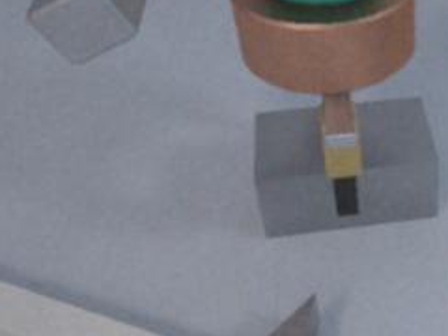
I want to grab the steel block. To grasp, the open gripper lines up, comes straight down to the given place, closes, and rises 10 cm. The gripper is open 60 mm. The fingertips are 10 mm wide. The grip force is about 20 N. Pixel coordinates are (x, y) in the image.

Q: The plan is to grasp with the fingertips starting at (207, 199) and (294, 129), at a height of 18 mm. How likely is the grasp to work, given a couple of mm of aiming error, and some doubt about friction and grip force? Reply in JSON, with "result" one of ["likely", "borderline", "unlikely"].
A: {"result": "unlikely"}
